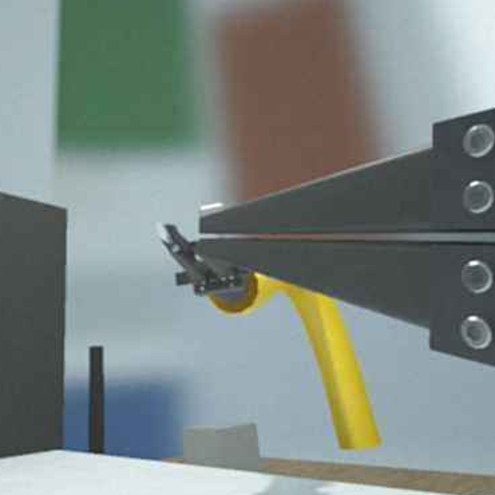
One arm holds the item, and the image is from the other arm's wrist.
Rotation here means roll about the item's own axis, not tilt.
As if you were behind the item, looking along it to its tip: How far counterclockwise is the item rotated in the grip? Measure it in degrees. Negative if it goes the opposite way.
-16.7
